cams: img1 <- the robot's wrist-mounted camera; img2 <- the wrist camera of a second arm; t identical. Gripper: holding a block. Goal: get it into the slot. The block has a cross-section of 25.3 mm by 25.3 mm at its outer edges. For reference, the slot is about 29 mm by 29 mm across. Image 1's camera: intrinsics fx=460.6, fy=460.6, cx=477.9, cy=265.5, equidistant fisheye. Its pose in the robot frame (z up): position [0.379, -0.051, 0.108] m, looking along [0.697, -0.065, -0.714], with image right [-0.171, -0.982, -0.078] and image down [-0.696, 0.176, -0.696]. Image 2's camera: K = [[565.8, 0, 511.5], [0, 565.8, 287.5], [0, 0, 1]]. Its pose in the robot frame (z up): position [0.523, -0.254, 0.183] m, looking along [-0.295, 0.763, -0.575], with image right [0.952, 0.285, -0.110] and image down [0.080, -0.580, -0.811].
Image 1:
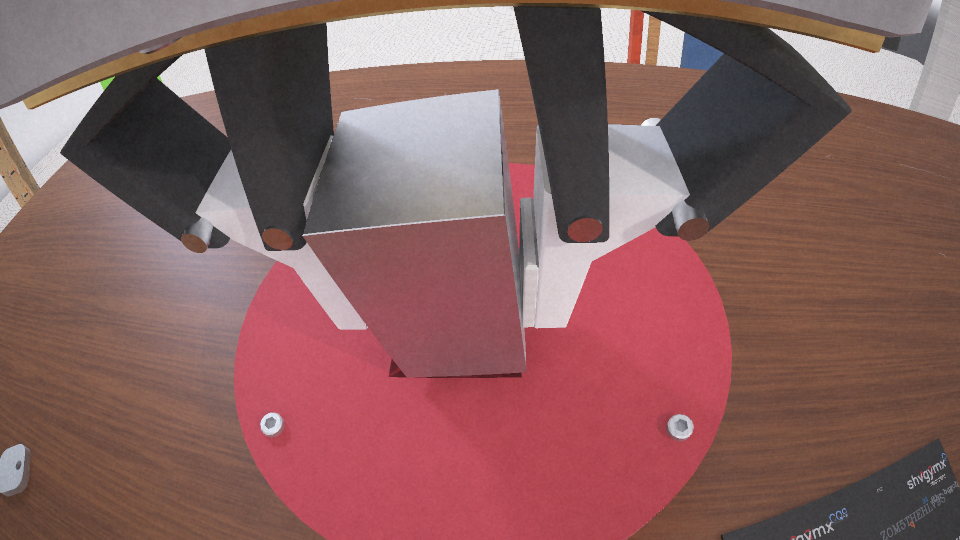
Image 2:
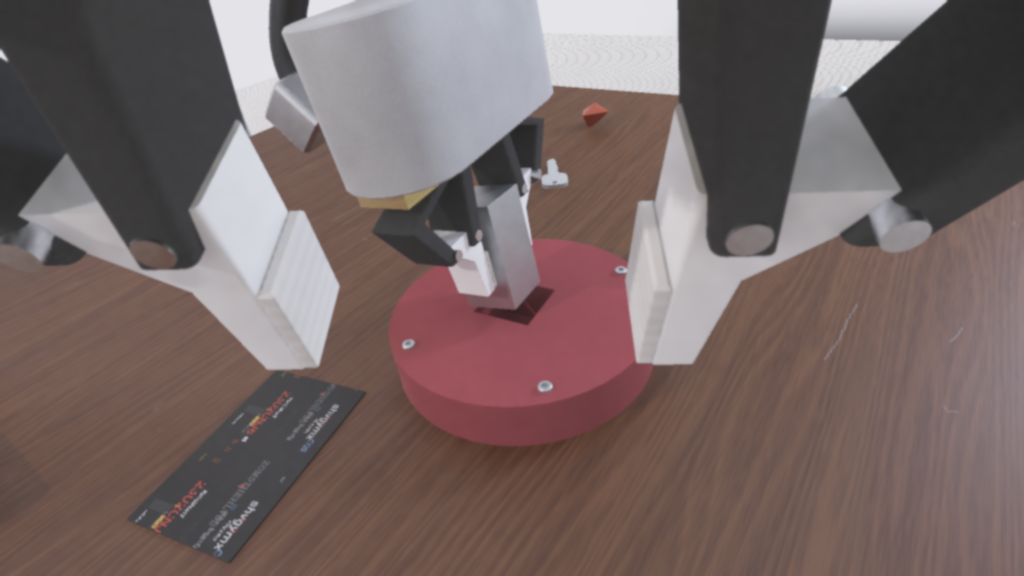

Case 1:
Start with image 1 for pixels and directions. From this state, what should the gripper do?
Tilt the block's rear end 5.1 deg right and 9.2 deg away from the camera, pivoting on its tip. Shift the block 1.9 mm left and 3.6 mm away from the camera. Then slide it straight in.
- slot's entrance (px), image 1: (458, 324)
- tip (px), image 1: (466, 321)
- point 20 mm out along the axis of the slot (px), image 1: (447, 264)
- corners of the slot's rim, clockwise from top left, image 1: (406, 279), (519, 276), (521, 377), (388, 377)
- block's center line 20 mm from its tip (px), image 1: (448, 272)
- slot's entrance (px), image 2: (514, 300)
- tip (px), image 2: (505, 293)
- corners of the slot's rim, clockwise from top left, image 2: (503, 278), (555, 289), (527, 325), (473, 311)
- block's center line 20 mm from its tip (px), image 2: (494, 256)
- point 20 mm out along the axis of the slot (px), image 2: (510, 265)
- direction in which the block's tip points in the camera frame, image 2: [0.23, 0.86, 0.45]
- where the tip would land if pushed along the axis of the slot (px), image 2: (506, 302)
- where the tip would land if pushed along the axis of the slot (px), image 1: (468, 335)
